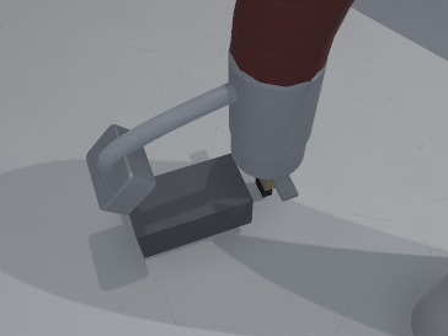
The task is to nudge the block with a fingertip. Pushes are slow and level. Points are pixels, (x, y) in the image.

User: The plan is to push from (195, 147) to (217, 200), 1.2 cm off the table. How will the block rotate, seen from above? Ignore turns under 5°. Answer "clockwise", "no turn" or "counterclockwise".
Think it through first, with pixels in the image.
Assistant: In the image, it goes mostly down.
The center of mass is at (188, 205).
The push's line passes right of the center of mass.
Pushing down, right of the center of mass, turns it clockwise.
Answer: clockwise
